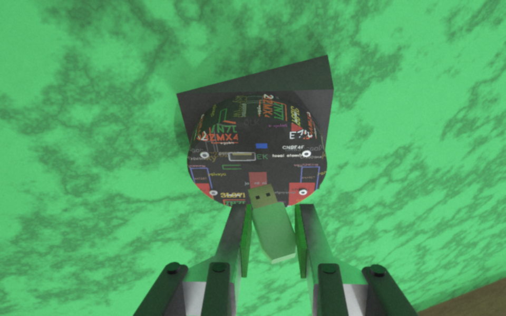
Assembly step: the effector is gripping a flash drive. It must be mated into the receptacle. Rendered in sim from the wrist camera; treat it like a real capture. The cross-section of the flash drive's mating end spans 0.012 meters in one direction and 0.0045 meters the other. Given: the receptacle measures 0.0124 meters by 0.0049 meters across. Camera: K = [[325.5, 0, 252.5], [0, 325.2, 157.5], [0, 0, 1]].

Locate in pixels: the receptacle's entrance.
[242, 156]
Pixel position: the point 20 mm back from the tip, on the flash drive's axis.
[272, 224]
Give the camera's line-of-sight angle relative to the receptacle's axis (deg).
46.2
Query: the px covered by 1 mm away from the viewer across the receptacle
1.4
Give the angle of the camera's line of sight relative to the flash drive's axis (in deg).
63.0
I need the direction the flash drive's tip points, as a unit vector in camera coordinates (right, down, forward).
[-0.28, -0.80, 0.54]
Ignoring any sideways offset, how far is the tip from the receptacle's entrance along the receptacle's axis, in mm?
11.2 mm
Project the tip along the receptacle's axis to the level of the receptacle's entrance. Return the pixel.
[260, 171]
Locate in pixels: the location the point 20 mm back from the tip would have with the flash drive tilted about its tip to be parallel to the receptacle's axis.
[258, 222]
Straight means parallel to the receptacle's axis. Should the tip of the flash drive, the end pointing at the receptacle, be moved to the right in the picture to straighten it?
Yes
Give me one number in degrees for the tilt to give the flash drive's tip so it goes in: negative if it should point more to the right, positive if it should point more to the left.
-18.6°
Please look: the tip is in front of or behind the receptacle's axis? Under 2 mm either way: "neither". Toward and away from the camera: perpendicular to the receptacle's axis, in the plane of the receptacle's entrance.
behind
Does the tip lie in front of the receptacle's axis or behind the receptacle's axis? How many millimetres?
10.5 mm behind
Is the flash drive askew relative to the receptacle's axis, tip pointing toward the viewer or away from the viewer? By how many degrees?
9.2 degrees toward
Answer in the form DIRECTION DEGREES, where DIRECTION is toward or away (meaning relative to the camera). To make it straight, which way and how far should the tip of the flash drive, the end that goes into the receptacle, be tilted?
away 9.2
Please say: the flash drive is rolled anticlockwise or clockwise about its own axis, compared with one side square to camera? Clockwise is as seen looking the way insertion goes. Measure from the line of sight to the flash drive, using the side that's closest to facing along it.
clockwise
